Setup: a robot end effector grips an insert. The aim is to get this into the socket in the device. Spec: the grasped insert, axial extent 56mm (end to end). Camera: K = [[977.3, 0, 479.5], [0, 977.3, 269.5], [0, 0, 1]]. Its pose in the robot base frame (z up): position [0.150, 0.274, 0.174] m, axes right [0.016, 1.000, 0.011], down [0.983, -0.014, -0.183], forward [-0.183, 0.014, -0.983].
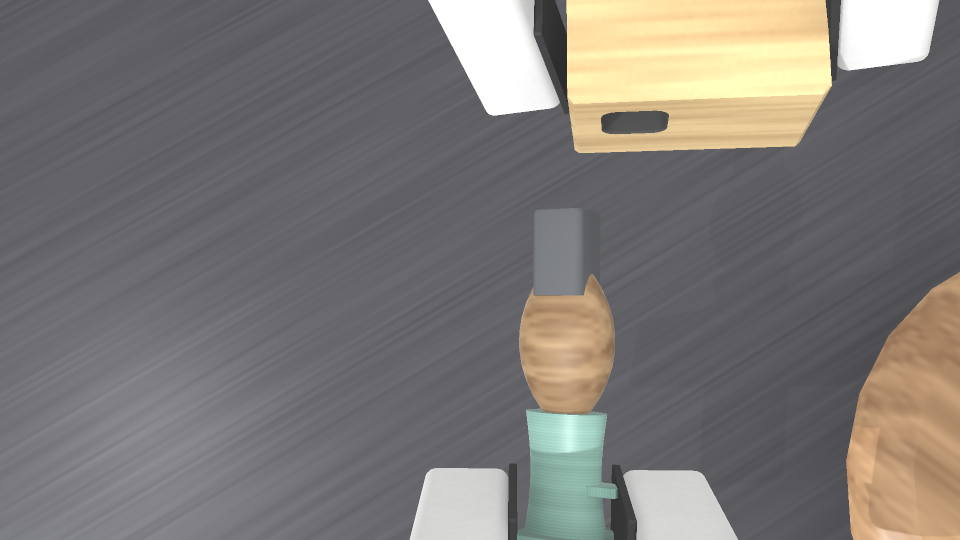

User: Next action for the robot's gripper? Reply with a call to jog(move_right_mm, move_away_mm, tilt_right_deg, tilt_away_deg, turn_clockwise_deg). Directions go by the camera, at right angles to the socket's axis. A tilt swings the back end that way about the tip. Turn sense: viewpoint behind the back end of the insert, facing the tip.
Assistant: jog(8.3, -0.6, 1, -9, 23)
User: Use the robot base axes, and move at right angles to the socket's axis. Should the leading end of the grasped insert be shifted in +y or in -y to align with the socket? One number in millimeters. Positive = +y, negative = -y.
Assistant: 8.2
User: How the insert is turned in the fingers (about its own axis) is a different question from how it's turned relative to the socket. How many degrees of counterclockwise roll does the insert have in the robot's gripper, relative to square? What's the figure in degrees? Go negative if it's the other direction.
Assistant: 28.9
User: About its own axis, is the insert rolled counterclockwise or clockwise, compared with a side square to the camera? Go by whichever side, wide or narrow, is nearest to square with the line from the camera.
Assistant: counterclockwise
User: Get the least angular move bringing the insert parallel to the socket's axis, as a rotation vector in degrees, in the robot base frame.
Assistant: [0, -9, 0]
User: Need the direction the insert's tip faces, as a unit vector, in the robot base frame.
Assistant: [-0.99, 0.03, 0.14]
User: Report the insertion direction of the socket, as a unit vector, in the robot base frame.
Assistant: [-1.00, 0.03, -0.01]
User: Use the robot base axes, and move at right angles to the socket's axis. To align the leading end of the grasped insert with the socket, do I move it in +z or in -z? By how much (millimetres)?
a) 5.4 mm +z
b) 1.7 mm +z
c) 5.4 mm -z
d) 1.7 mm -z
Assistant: b
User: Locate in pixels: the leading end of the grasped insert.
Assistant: [567, 211]
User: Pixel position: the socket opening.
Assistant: [634, 122]
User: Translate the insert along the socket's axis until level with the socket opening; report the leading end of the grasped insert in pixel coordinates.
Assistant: [566, 126]
